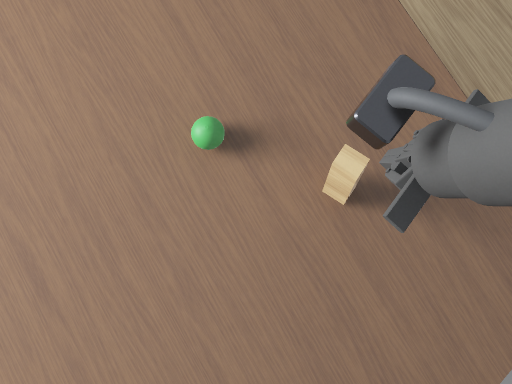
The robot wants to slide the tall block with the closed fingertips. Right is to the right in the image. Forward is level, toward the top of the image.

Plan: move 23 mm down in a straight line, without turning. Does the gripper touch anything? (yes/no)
no
